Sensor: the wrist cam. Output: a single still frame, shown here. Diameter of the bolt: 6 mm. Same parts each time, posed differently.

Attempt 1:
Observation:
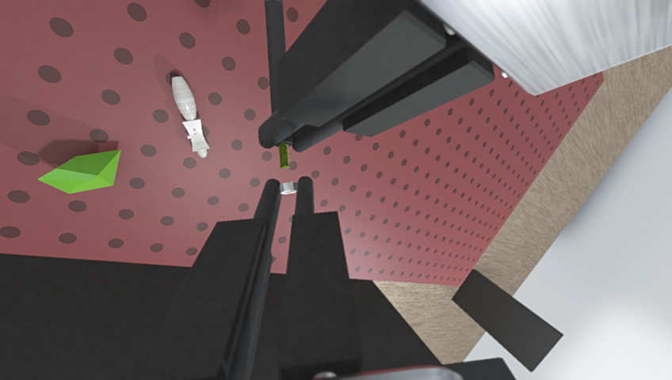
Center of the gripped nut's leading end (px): (288, 183)
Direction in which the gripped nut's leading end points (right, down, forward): [-0.18, -0.97, 0.15]
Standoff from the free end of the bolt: 10 mm

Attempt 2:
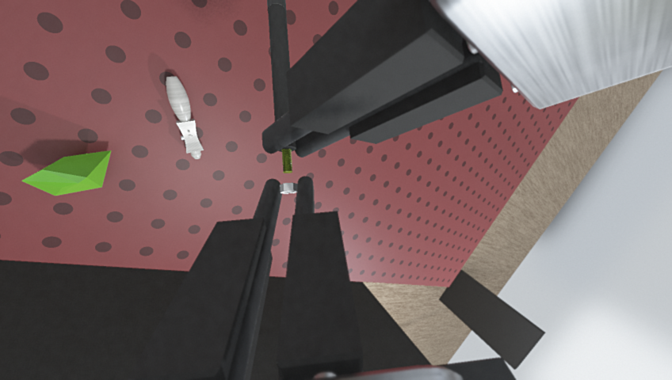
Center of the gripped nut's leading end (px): (288, 184)
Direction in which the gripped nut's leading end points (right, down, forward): [-0.09, -0.99, 0.13]
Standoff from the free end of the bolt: 7 mm

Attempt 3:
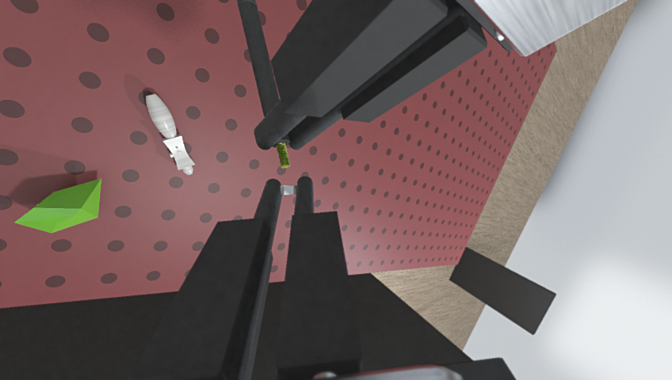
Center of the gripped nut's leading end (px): (289, 185)
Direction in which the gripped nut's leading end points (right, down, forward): [0.00, -1.00, -0.08]
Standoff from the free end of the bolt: 12 mm

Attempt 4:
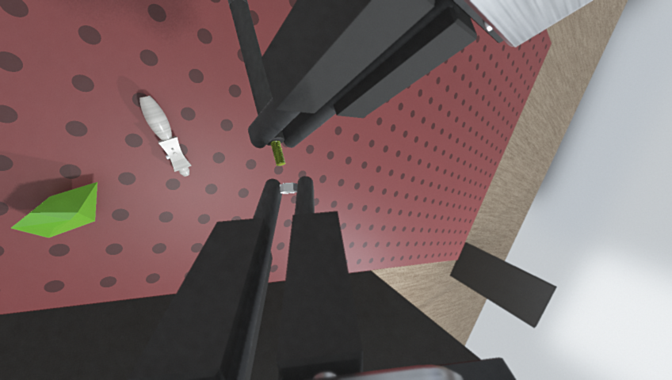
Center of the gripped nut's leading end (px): (288, 184)
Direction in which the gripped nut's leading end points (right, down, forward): [-0.09, -0.99, 0.12]
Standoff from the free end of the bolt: 13 mm

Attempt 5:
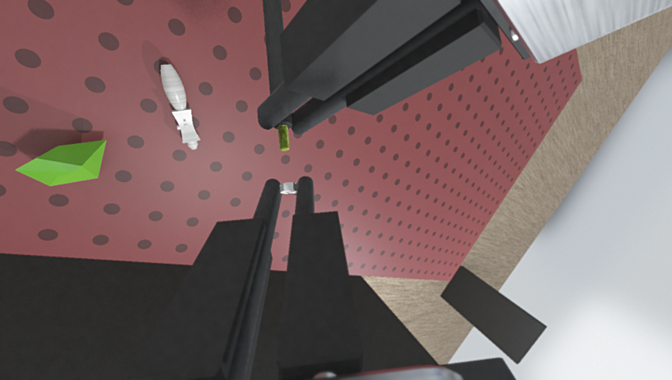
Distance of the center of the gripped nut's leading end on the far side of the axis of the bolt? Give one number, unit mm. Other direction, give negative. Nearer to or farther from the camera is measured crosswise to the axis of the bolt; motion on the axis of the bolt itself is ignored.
4
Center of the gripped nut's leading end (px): (288, 183)
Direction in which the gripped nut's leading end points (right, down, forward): [-0.08, -0.99, 0.15]
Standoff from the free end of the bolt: 21 mm

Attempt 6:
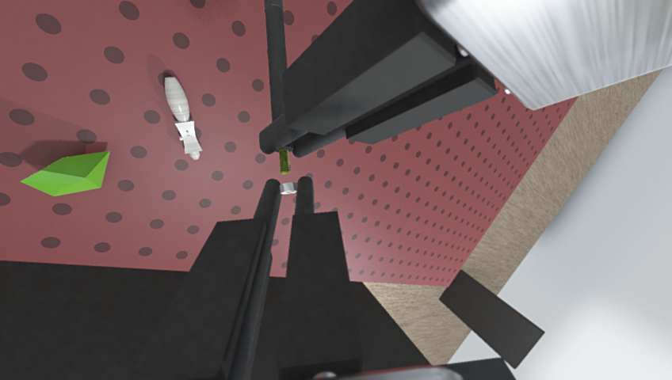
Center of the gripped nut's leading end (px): (288, 184)
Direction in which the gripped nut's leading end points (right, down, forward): [-0.17, -0.98, 0.13]
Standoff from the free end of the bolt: 7 mm

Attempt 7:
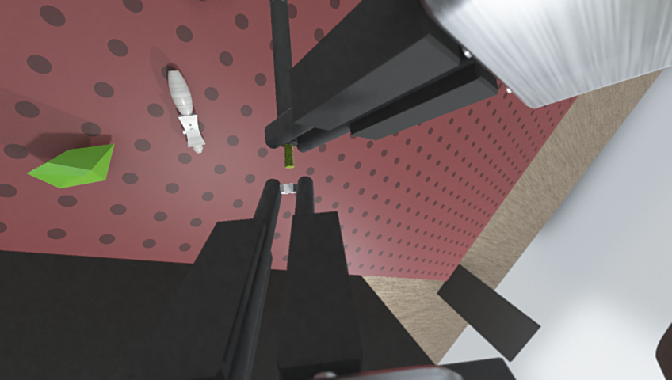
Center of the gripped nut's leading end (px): (288, 184)
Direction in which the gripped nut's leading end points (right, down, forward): [-0.07, -0.99, 0.08]
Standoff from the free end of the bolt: 11 mm

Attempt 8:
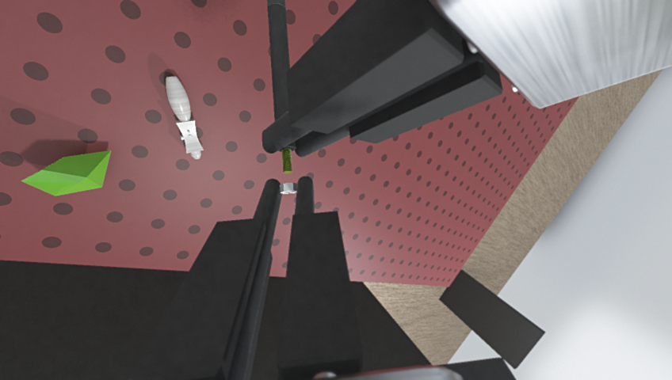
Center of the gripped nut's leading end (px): (288, 184)
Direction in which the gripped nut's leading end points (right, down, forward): [-0.09, -0.99, 0.12]
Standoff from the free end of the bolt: 7 mm
